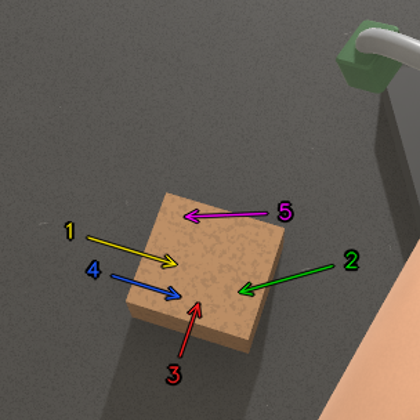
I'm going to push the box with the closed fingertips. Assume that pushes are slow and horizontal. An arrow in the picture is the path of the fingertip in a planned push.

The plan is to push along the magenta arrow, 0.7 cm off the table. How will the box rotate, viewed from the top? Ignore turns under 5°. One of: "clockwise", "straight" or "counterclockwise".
counterclockwise
